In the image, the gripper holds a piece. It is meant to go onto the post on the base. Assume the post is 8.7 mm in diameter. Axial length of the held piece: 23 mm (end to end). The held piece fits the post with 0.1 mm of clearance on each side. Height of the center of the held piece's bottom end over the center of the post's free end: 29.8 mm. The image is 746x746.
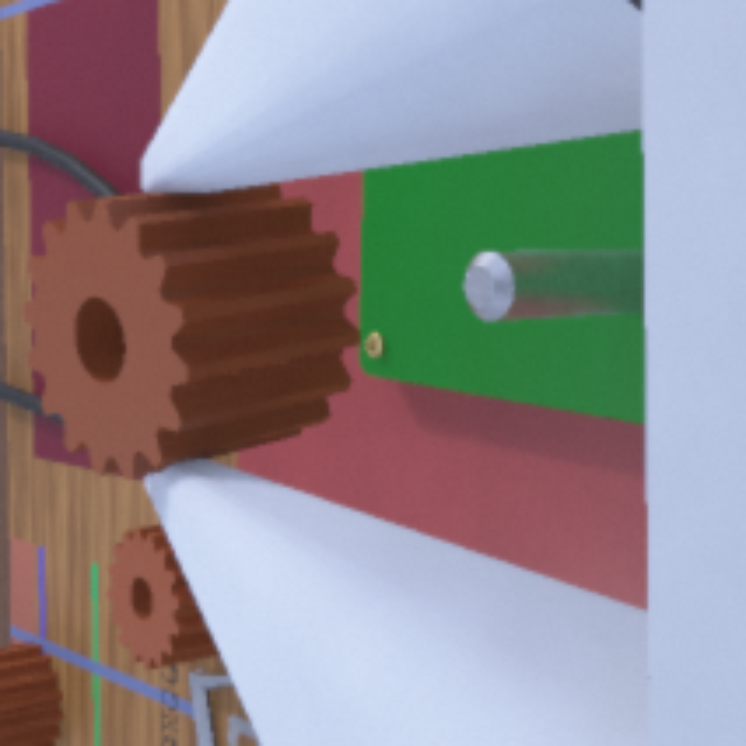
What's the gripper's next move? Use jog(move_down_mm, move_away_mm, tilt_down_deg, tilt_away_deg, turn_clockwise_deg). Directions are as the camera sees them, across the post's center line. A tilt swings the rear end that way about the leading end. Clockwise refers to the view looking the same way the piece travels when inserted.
jog(-1.8, -3.1, -6, 5, 0)

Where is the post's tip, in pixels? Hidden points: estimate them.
(479, 286)

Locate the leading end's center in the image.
(269, 309)

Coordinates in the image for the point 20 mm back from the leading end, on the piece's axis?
(125, 335)

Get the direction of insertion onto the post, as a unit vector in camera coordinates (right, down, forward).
[0.80, -0.02, 0.61]

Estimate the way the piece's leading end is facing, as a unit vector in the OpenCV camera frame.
[0.73, -0.12, 0.67]

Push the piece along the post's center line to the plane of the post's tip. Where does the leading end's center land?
(462, 301)

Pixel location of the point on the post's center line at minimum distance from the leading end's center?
(285, 292)

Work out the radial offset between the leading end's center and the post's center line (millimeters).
3.6 mm
